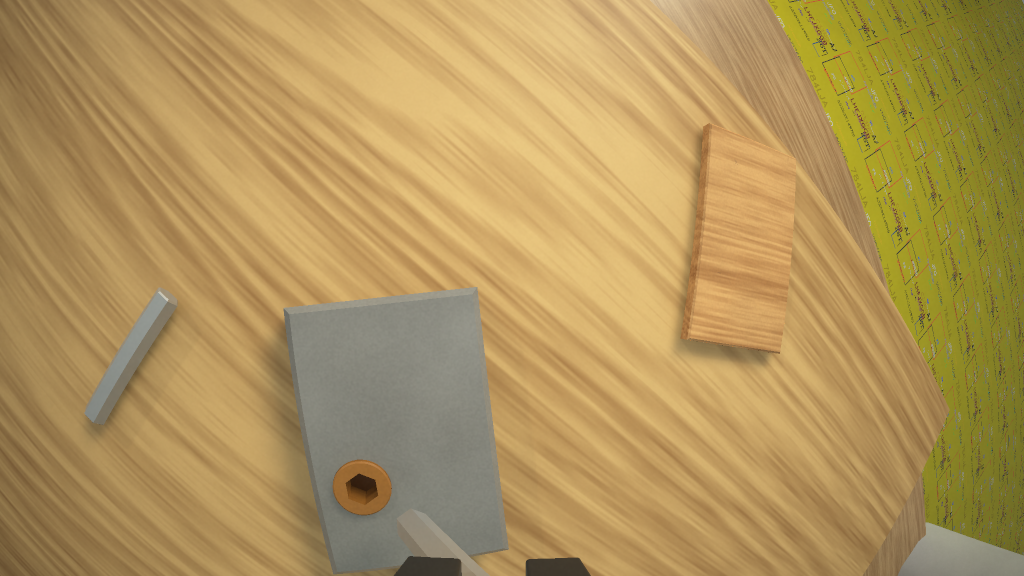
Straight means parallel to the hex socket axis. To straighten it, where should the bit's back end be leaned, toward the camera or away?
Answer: It should be leaned away from the camera.
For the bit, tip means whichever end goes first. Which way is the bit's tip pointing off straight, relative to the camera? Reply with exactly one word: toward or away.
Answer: away
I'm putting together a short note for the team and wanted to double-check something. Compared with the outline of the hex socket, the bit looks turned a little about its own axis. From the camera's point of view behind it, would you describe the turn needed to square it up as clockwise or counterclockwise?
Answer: Counterclockwise
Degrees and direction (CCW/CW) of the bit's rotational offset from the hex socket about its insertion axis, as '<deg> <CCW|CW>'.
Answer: 5.9 CW
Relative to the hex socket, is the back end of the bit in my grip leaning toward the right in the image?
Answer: Yes
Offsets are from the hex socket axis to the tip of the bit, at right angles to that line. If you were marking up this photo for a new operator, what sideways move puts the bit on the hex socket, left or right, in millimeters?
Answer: Left, 12 mm
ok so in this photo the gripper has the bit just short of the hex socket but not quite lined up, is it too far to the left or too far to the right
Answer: too far to the right
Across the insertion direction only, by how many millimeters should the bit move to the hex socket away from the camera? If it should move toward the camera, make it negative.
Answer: -2 mm
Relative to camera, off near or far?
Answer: Far
